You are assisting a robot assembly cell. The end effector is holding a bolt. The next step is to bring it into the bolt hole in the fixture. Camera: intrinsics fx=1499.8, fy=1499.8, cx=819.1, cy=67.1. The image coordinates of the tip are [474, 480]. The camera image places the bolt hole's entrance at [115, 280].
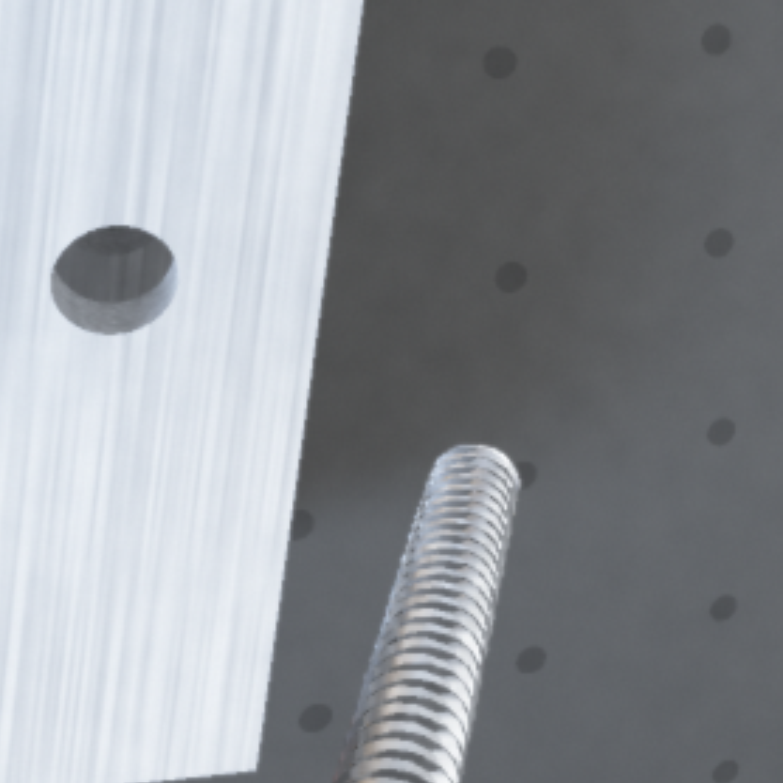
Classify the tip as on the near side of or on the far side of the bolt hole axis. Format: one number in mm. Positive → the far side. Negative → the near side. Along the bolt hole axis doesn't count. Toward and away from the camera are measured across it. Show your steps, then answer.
Tip at [474, 480], bolt hole at [115, 280]
Gap along the axis ≈ 12.4 mm
Pushed straight in, it lands at [437, 398]
Its miss has a component of 205.5 px to the far side
Scale that way ≈ 13.24 px/mm
Offset = 205.5 / 13.24 = 15.5 mm
=> 15.5
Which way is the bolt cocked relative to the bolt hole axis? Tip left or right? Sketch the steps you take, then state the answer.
Tip at [474, 480]
20 mm back along its center line: [423, 681]
If it were straight, that would be at [555, 660]
The difference has a component of 133.4 px left
At about 19.78 px/mm, that's 133.4 / 19.78 = 6.7 mm
Its tail end leans asin(6.7 / 20) = 20° that way, so its tip points right
=> right
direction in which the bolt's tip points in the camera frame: [-0.09, -0.27, 0.96]
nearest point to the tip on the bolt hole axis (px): [117, 358]
